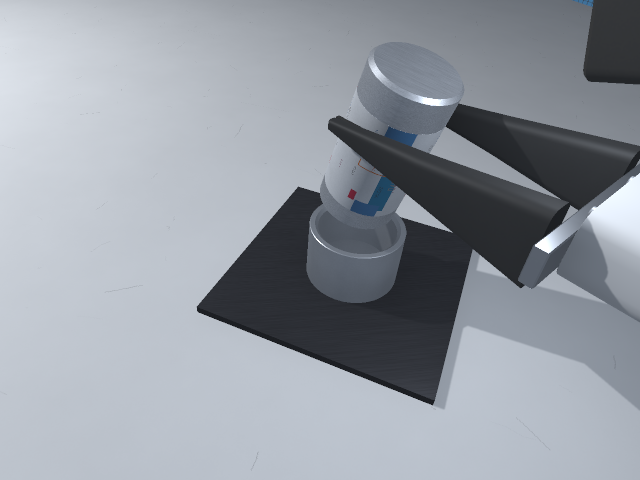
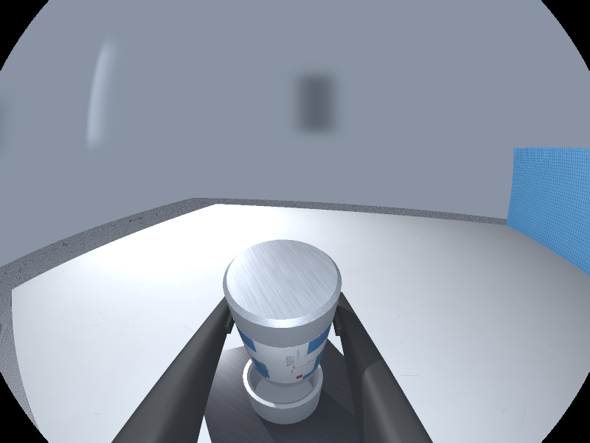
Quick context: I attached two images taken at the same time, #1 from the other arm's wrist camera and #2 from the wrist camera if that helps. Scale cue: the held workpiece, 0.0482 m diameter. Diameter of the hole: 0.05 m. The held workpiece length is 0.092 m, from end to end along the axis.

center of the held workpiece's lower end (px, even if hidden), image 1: [356, 200]
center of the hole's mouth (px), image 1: [358, 225]
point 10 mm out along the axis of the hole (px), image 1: [360, 212]
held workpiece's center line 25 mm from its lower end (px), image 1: [370, 171]
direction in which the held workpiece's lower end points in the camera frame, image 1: [-0.25, 0.60, 0.76]
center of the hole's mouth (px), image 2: [282, 374]
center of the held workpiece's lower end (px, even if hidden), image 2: [286, 357]
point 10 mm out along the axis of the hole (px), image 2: [282, 367]
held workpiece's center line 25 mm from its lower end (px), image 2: [285, 344]
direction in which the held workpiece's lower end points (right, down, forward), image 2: [-0.01, 0.86, 0.52]
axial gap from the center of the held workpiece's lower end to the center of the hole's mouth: 13.8 mm
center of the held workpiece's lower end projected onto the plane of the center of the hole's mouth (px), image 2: [286, 367]
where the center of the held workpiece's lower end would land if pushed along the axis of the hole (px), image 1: [354, 218]
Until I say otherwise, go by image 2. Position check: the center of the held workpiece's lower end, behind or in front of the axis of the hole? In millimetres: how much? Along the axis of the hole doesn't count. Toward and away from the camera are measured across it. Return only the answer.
behind, 6.3 mm
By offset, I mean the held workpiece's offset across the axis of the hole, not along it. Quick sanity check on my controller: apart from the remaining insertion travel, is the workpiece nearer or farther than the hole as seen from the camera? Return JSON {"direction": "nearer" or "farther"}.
{"direction": "farther"}
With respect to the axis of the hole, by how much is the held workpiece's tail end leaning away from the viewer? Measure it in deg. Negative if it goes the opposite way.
-15
